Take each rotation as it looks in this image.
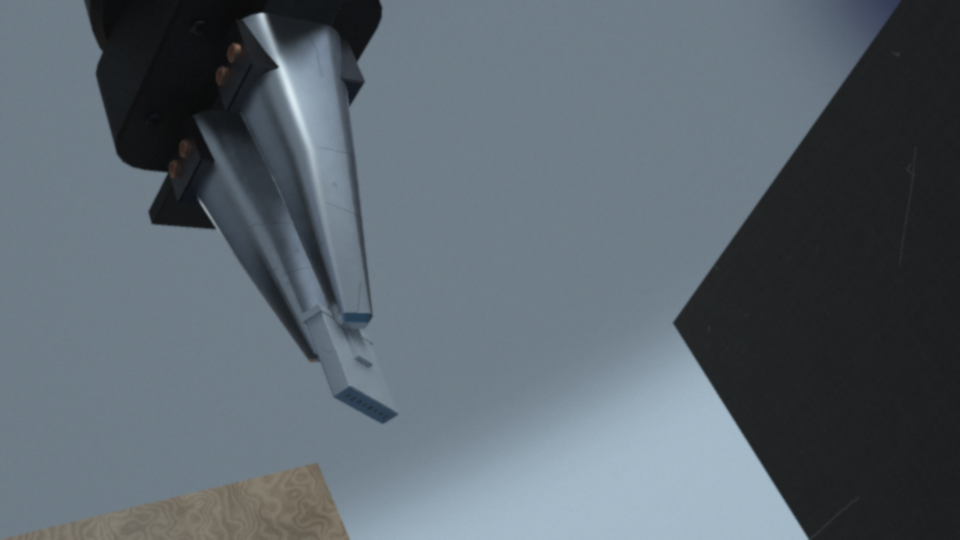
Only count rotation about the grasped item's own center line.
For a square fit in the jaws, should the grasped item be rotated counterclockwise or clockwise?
Counterclockwise
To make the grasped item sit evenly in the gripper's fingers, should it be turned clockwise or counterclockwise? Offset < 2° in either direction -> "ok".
Counterclockwise
